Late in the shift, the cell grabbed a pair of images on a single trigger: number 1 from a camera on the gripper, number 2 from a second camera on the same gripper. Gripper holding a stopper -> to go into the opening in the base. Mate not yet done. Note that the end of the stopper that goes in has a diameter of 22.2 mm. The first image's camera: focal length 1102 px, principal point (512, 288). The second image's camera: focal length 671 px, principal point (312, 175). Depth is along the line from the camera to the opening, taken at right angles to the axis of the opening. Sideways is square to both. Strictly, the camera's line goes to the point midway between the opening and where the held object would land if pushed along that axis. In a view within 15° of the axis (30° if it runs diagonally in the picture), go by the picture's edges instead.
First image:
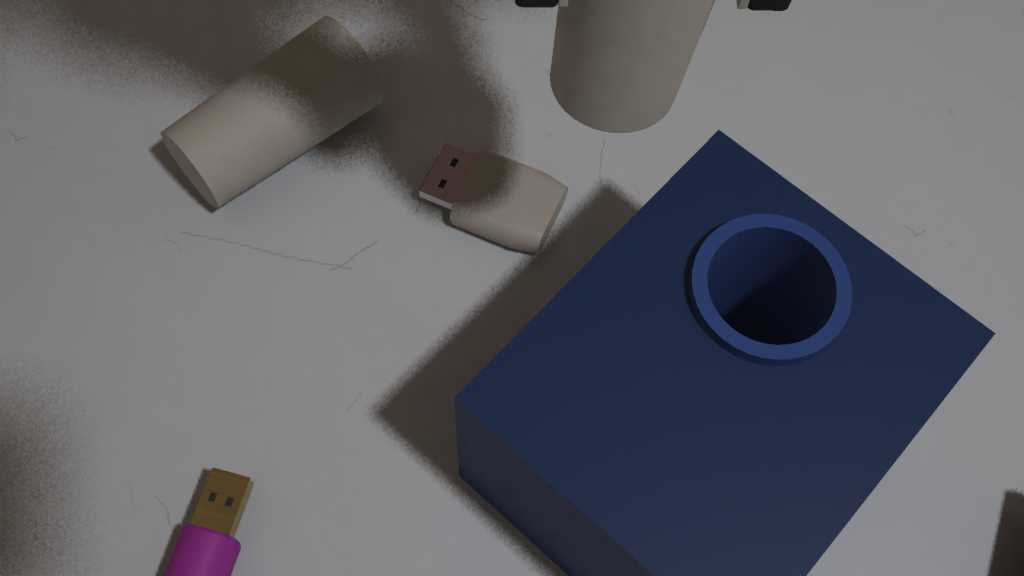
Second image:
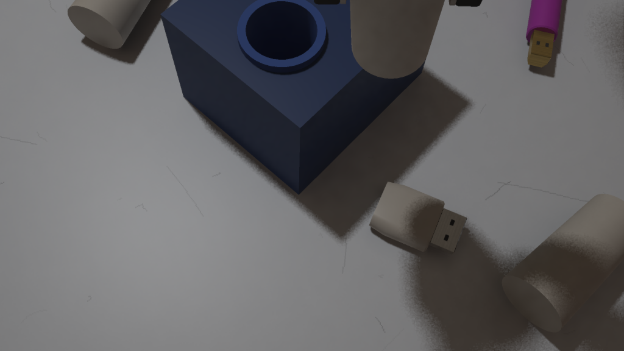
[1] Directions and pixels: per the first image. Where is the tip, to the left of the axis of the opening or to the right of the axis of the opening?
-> left

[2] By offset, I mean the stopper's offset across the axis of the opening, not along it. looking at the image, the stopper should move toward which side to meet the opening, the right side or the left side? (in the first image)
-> the right side

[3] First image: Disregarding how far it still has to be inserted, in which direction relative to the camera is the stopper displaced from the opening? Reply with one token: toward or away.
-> away

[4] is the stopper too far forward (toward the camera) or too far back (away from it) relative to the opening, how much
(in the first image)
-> too far back, 11.7 mm

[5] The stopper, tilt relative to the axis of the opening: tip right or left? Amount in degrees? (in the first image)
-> left, 2°

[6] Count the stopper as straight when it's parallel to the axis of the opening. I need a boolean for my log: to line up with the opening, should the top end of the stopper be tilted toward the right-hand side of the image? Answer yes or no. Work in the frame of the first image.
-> no

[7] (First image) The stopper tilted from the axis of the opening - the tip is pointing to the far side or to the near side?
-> near side

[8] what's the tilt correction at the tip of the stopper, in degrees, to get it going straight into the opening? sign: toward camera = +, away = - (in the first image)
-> -5°
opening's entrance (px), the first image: (772, 284)
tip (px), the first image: (613, 81)
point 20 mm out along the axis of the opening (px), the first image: (802, 231)
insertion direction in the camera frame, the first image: [-0.03, 0.42, 0.91]
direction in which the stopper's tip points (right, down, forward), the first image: [-0.09, 0.48, 0.87]
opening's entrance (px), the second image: (281, 29)
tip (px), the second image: (390, 44)
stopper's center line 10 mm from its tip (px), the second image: (393, 23)
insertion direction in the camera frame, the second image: [-0.03, 0.42, 0.91]
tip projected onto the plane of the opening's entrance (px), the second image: (378, 95)
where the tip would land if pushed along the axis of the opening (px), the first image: (597, 164)

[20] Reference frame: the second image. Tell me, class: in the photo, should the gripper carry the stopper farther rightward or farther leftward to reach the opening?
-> It should carry it farther leftward.

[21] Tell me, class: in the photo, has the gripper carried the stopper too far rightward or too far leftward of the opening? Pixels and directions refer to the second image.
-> It has carried it too far rightward.

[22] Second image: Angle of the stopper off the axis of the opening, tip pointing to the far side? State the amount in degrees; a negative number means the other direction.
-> 4
